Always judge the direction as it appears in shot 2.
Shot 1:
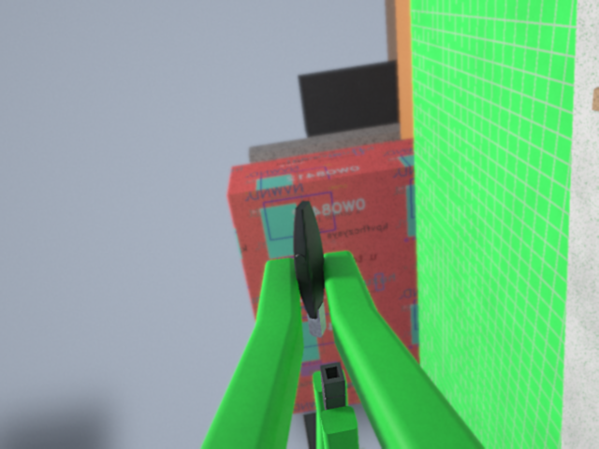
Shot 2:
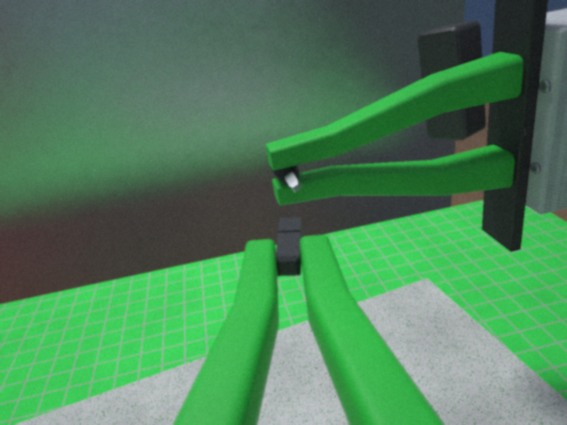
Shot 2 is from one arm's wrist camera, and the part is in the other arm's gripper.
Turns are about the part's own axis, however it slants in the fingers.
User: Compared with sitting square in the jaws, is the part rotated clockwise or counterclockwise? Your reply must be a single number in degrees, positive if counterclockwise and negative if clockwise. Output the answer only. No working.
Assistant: +25
